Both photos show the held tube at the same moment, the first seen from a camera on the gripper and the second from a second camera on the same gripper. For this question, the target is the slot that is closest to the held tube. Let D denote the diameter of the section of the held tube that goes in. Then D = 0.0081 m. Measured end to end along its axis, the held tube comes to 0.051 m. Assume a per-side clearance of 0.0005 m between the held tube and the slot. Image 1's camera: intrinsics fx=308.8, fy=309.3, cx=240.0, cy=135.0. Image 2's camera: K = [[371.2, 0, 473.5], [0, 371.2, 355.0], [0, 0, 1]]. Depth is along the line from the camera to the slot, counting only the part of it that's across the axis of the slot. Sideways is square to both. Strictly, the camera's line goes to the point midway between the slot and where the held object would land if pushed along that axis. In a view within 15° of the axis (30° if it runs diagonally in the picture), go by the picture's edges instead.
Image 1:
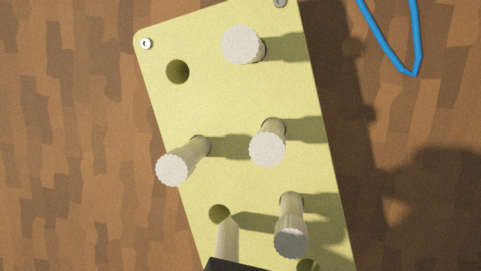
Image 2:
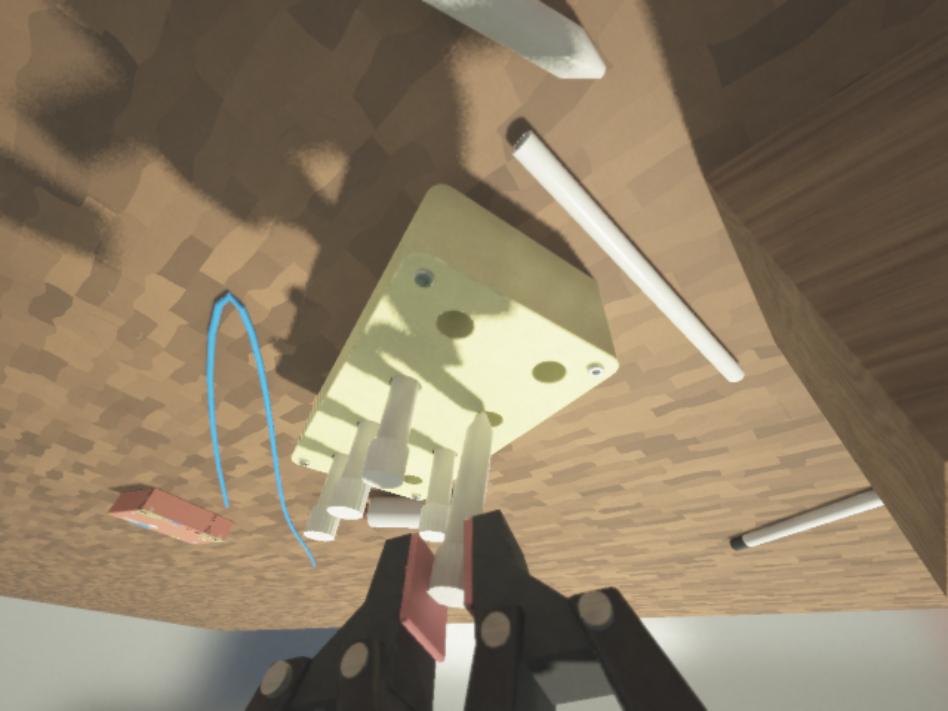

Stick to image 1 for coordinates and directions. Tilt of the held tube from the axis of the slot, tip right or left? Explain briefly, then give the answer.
Tip at x=229, y=218
20 mm back along its center line: x=227, y=250
If it were straight, that would be at x=217, y=247
The difference has a component of 10.8 px right
At about 3.01 px/mm, that's 10.8 / 3.01 = 3.6 mm
Its back end leans asin(3.6 / 20) = 10° that way, so its tip points left
Answer: left
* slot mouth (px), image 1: x=219, y=214
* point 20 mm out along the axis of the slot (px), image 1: x=206, y=242
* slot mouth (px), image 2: x=488, y=420
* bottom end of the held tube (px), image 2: x=483, y=414
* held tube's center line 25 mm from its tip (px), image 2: x=470, y=485
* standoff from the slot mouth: 0.3 mm
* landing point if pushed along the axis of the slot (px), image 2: x=483, y=413
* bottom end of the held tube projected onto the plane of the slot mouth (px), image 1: x=229, y=218

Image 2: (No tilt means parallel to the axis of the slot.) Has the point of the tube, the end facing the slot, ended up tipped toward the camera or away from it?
Away from it

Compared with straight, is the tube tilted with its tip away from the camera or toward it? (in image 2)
It's tilted with its tip away from the camera.
